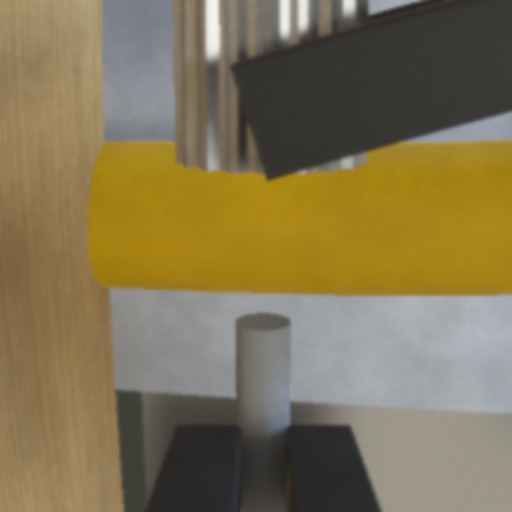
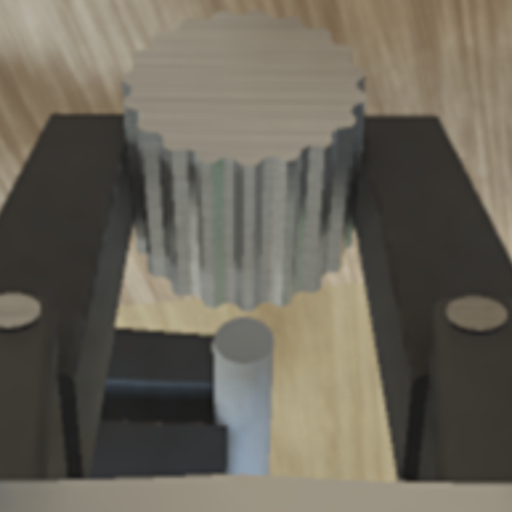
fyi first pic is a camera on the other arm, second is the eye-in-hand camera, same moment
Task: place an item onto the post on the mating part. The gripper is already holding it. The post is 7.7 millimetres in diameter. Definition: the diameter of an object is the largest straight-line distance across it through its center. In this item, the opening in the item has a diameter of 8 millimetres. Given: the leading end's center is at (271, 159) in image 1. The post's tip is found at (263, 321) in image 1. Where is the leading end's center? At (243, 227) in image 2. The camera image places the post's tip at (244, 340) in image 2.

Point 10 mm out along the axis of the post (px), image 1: (263, 251)
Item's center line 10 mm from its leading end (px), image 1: (271, 83)
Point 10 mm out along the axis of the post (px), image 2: (244, 290)
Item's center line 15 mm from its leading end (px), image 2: (244, 130)
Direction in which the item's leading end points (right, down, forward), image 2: [-0.01, 0.82, 0.58]
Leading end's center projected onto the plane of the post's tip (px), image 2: (242, 346)
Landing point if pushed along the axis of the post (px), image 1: (270, 321)
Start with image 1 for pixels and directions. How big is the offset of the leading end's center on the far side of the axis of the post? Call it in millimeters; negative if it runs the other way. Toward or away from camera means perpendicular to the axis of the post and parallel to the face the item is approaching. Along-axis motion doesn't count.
-0.1
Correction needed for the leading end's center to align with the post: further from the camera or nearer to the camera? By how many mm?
Further, 0.1 mm
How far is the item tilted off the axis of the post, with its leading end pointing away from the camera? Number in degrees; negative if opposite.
0
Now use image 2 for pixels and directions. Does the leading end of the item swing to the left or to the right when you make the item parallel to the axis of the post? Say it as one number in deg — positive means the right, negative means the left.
0
